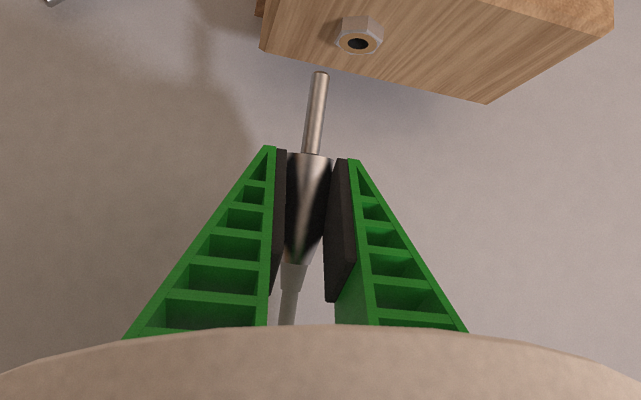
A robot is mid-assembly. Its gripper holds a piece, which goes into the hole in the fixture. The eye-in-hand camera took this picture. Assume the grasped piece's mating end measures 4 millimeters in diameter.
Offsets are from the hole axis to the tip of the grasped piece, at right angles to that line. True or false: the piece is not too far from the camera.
True
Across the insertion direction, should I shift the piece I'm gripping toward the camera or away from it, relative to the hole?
I should shift it away from the camera.
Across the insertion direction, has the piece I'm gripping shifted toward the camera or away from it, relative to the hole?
It has shifted toward the camera.
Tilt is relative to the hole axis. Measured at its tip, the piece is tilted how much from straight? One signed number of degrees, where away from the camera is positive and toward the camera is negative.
-11°
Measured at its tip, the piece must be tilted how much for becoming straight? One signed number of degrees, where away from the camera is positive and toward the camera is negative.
+11°
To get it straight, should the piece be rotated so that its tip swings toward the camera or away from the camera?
Away from the camera
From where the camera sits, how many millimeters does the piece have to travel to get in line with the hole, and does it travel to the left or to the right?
7.2 mm, to the right
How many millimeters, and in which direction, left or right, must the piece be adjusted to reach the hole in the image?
7.2 mm, right
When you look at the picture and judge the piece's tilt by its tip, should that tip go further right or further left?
The tip should go further left.
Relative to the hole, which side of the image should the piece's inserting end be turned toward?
Left
